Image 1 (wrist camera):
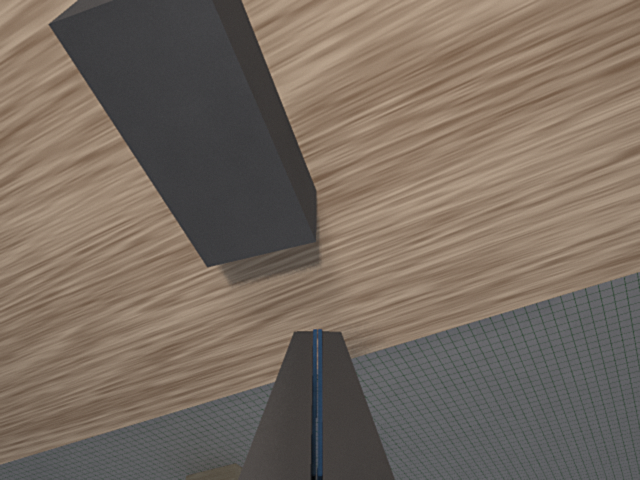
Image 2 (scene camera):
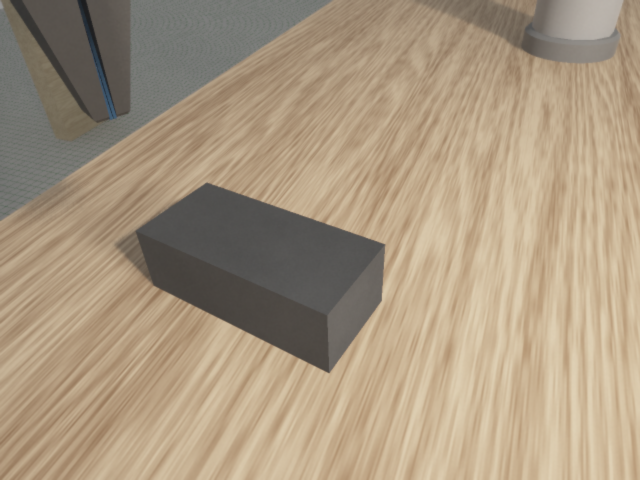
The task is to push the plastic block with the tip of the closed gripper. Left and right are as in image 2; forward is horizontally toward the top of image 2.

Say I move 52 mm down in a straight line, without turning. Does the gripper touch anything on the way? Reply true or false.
false
